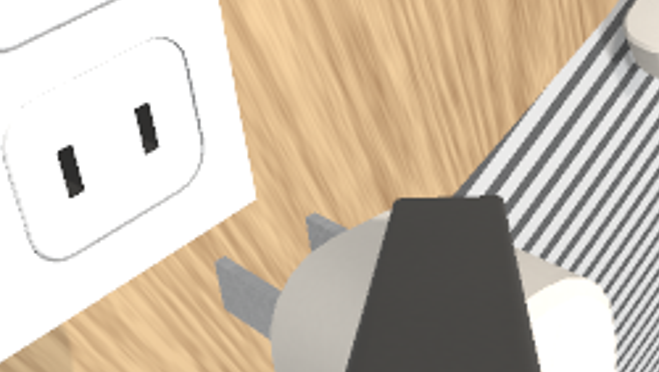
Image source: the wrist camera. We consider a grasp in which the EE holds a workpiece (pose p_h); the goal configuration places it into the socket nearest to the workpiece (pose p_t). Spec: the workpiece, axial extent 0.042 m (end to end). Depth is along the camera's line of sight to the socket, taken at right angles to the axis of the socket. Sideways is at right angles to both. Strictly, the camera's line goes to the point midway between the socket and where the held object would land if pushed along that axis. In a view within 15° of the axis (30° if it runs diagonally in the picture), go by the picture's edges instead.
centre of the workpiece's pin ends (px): (268, 259)
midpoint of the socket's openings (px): (109, 149)
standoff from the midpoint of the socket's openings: 31.9 mm
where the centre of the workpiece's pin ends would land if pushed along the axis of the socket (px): (109, 169)
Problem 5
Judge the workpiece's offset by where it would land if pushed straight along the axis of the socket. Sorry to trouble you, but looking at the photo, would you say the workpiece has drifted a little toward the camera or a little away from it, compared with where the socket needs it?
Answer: away
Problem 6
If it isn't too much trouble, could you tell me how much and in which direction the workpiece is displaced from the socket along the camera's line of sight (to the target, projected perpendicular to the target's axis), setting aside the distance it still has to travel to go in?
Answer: 1.6 mm away from the camera
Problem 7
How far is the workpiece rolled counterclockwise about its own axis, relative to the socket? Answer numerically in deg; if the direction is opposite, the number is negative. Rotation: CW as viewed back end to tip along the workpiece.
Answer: -4
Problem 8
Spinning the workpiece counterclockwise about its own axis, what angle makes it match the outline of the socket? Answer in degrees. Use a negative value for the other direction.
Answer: 4
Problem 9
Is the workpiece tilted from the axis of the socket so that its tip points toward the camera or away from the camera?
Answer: away
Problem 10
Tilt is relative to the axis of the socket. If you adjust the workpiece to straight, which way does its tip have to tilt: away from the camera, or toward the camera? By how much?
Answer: Toward the camera, 8 degrees
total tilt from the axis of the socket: 8 degrees
